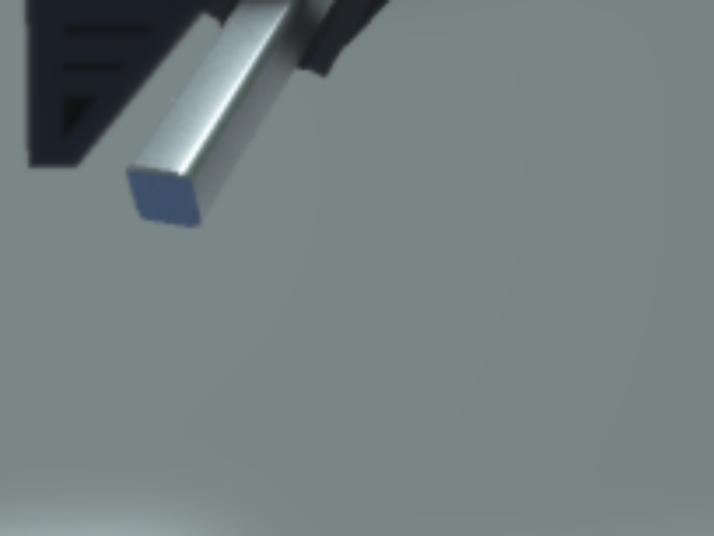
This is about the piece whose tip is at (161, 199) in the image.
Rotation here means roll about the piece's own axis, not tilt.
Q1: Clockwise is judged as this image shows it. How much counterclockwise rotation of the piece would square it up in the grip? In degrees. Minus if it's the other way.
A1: -30
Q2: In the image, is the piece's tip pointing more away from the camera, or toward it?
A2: toward
